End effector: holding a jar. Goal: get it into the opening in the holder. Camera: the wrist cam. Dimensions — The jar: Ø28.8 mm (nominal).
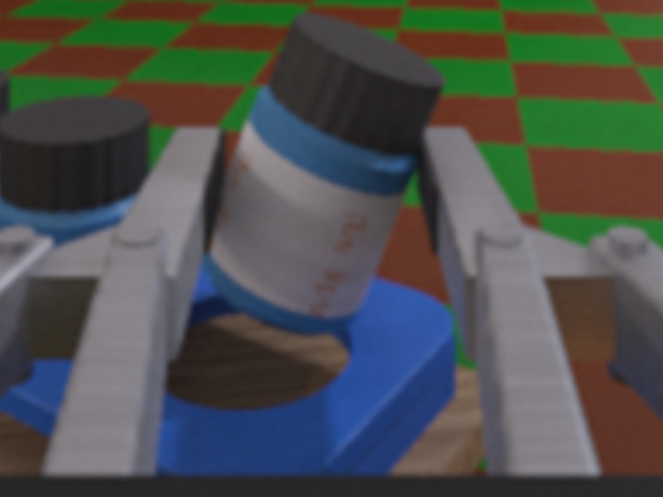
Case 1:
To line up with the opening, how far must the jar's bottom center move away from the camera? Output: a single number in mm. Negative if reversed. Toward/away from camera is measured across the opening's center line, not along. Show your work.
Bottom at (274, 286), opening at (247, 344)
Gap along the axis ≈ 6.0 mm
Pushed straight in, it lands at (274, 322)
Its miss has a component of 21.1 px away from the camera
Scale that way ≈ 3.34 px/mm
Offset = 21.1 / 3.34 = 6.3 mm
=> -6.3

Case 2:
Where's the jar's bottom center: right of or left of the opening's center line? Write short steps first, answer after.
Bottom at (274, 286), opening at (247, 344)
Gap along the axis ≈ 6.0 mm
Pushed straight in, it lands at (274, 322)
Its miss has a component of 27.0 px right
Scale that way ≈ 6.09 px/mm
Offset = 27.0 / 6.09 = 4.4 mm
=> Right

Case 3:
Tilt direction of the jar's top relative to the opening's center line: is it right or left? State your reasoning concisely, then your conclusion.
Bottom at (274, 286)
30 mm back along its center line: (340, 121)
If it were straight, that would be at (274, 108)
The difference has a component of 65.6 px right
At about 5.94 px/mm, that's 65.6 / 5.94 = 11.0 mm
Its top leans asin(11.0 / 30) = 22° that way, so its bottom points left
=> Right

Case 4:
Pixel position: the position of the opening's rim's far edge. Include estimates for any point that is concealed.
(248, 291)

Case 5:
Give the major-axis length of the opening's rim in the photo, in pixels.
211

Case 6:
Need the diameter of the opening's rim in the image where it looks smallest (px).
119

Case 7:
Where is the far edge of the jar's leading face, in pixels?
(274, 250)

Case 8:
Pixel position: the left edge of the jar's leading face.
(205, 262)

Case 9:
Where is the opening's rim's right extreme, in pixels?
(351, 341)

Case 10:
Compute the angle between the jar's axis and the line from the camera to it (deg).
64
